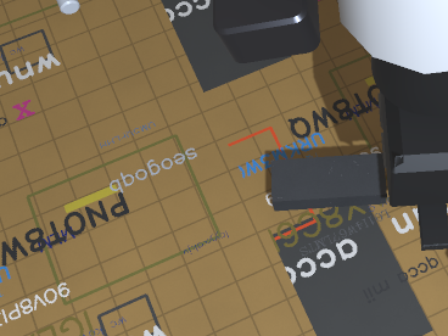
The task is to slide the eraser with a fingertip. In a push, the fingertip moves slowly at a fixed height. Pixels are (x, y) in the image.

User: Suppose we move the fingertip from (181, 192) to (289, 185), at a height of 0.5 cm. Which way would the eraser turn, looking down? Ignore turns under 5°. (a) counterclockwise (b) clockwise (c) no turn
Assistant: c
